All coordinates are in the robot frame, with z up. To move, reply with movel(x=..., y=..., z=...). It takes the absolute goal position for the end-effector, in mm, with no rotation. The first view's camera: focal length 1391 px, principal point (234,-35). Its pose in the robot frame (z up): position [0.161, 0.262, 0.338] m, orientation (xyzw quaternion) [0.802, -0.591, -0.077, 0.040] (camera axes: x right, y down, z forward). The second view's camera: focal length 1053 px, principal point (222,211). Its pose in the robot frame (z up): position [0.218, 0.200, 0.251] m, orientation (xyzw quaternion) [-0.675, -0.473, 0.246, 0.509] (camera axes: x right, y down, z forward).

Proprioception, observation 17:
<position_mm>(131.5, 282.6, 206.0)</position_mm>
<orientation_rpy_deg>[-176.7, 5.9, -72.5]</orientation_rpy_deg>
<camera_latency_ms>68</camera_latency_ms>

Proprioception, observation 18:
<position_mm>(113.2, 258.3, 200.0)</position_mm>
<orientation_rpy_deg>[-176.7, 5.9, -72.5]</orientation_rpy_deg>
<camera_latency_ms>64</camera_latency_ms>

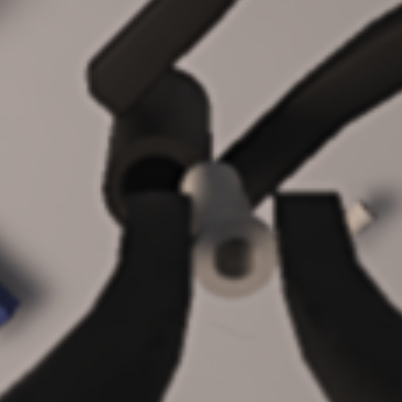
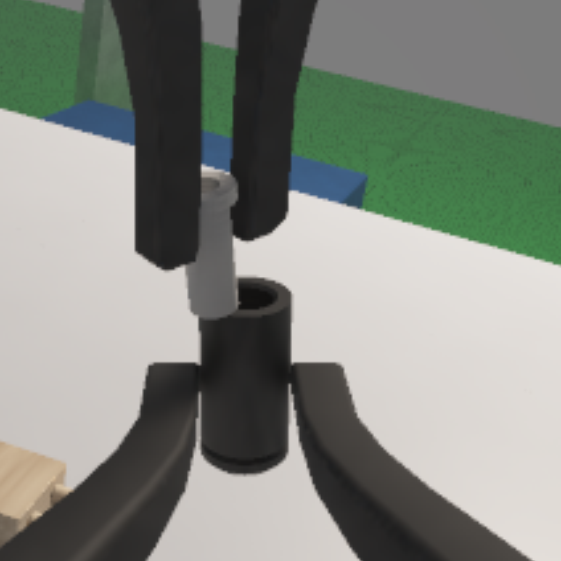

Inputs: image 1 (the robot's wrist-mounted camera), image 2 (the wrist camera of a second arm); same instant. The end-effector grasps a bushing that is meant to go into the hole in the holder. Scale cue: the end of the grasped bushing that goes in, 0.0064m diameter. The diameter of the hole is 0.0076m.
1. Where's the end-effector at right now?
(113.2, 258.3, 200.0)
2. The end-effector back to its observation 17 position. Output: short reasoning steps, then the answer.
Now at (113.2, 258.3, 200.0)
Move by (18.3, 24.3, 6.0)
x: 113.2 + 18.3 = 131.5
y: 258.3 + 24.3 = 282.6
z: 200.0 + 6.0 = 206.0
Answer: movel(x=131.5, y=282.6, z=206.0)
